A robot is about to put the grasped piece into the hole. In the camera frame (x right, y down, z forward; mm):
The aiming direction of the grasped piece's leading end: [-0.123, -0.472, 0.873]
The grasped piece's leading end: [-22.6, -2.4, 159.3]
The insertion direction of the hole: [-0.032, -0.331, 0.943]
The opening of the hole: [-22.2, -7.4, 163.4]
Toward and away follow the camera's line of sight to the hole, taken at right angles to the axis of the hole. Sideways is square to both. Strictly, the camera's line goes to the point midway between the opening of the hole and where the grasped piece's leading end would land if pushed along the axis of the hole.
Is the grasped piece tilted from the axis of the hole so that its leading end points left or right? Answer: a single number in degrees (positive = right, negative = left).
-8.0
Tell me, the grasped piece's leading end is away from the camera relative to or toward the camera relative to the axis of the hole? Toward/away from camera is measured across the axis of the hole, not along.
away
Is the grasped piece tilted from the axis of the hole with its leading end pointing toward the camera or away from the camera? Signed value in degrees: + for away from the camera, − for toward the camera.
-6.7
